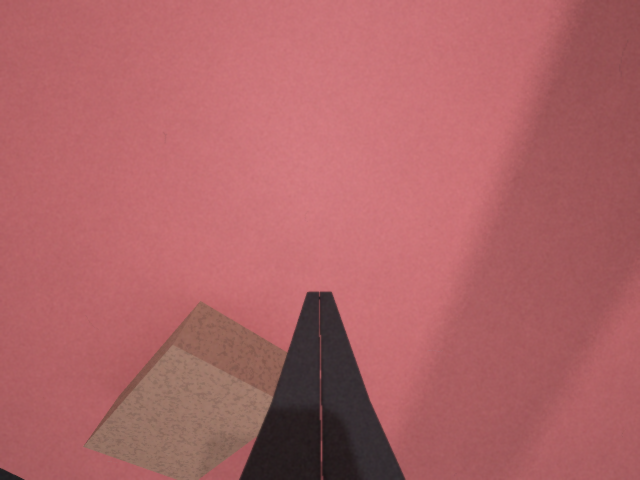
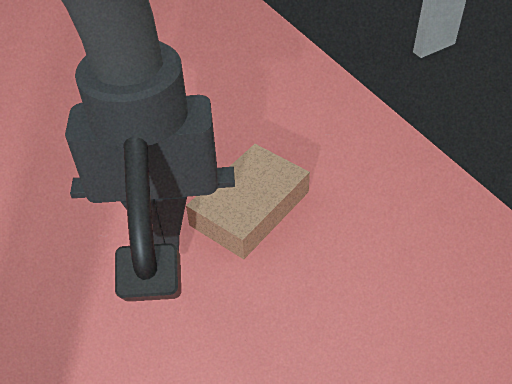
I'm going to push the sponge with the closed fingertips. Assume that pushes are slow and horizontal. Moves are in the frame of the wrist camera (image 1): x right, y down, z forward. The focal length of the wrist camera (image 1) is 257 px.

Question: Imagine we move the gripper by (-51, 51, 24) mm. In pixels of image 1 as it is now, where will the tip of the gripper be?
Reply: (222, 384)

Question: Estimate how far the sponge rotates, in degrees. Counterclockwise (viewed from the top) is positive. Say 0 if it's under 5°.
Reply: 0
